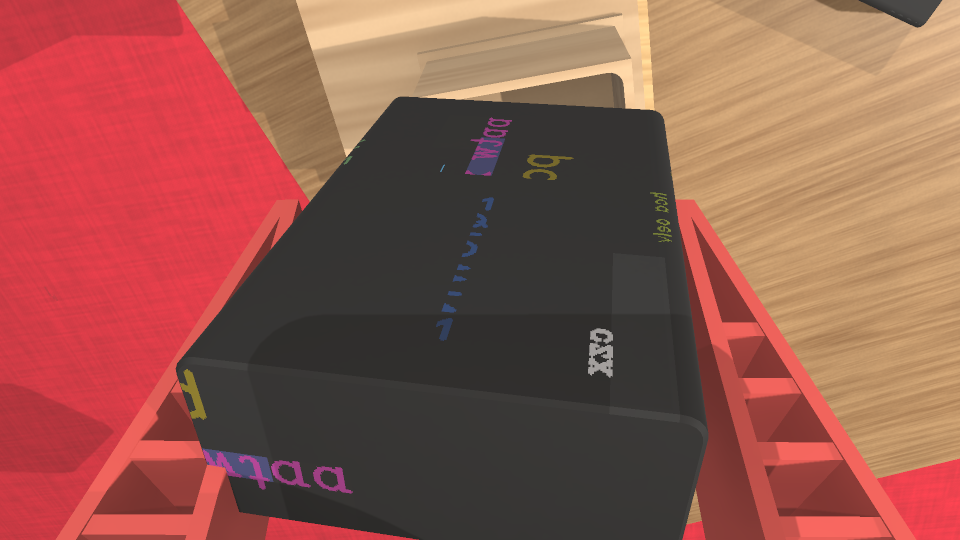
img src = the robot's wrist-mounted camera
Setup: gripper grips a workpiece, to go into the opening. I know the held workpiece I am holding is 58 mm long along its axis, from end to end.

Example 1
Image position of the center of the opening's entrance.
x=527, y=134

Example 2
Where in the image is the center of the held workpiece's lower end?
x=522, y=160

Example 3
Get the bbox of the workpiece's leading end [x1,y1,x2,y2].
[390, 94, 666, 223]

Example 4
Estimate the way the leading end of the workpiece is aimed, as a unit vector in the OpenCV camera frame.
[0.17, -0.54, 0.82]

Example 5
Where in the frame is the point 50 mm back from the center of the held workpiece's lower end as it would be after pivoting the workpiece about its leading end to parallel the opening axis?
x=523, y=398

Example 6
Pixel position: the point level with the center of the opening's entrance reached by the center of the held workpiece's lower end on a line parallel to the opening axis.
x=521, y=77

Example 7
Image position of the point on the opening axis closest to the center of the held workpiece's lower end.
x=530, y=231

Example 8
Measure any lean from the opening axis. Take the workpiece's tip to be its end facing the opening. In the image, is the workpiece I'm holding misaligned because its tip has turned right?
Yes

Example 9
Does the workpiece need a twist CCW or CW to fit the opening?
It needs an 11° twist CCW.

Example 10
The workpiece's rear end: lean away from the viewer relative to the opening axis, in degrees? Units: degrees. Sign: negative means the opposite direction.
1

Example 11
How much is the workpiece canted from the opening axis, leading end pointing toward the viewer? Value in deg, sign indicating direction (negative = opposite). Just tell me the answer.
1

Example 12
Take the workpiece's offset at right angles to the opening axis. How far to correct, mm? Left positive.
-1.0 mm

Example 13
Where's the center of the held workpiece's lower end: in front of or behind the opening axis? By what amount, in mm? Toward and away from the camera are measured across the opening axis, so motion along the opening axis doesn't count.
In front, 11.8 mm

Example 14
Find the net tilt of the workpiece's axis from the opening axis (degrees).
7 degrees
